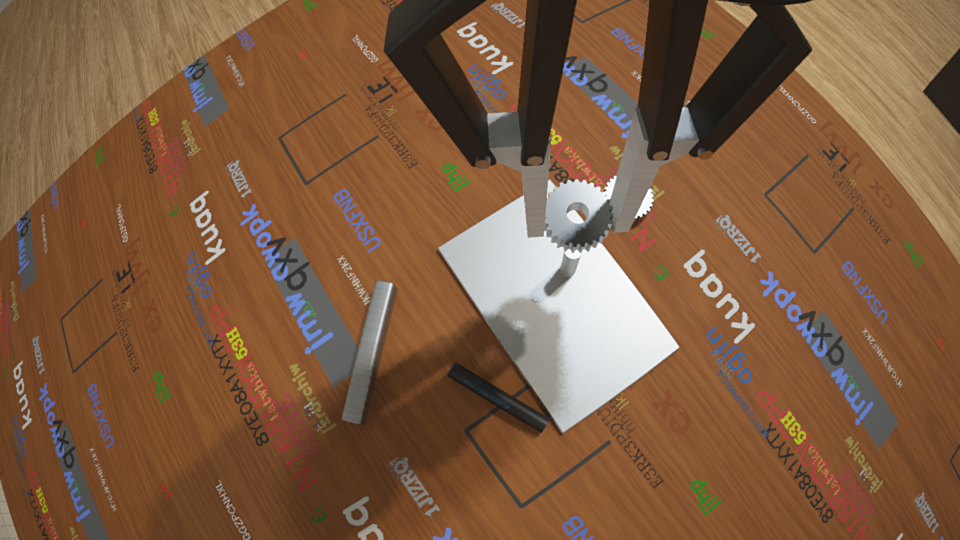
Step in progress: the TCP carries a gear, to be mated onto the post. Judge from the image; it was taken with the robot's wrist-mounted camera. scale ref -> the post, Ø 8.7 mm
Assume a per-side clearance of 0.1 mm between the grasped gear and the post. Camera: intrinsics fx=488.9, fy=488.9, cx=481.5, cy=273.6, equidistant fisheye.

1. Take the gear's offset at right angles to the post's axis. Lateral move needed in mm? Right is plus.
2.2 mm
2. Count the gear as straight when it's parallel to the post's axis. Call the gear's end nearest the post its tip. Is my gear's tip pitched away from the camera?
Yes.
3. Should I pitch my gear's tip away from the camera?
No.
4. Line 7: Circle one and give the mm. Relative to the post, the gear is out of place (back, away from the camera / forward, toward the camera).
Forward, toward the camera, 2.4 mm
